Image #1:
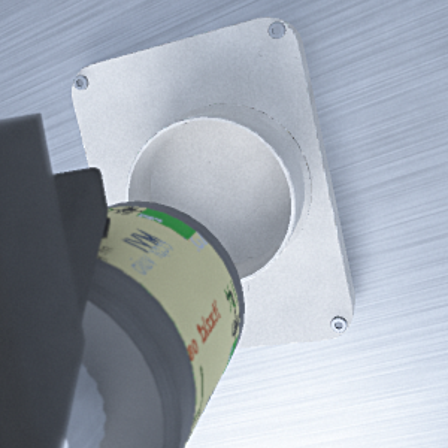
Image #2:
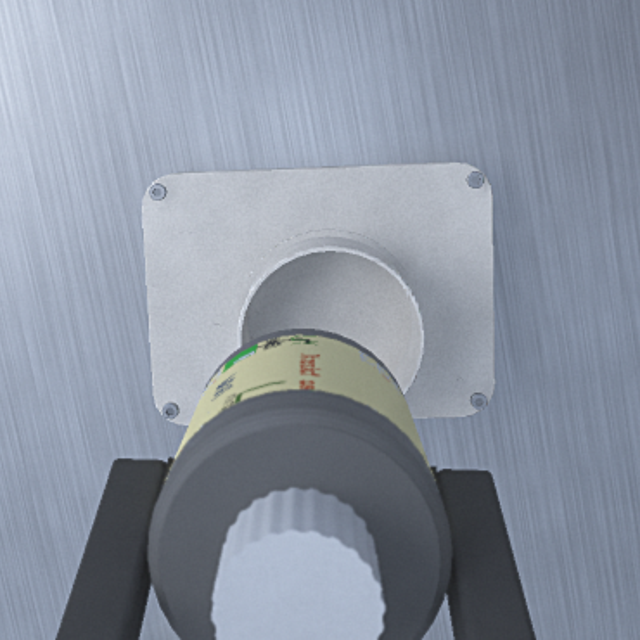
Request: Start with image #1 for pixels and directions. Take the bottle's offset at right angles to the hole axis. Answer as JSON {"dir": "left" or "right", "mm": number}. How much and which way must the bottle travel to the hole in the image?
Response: {"dir": "left", "mm": 3.6}
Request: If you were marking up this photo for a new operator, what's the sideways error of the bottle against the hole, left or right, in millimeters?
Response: Right, 3.6 mm
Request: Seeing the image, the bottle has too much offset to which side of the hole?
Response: The right
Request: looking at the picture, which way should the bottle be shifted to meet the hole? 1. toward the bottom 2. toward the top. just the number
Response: 2
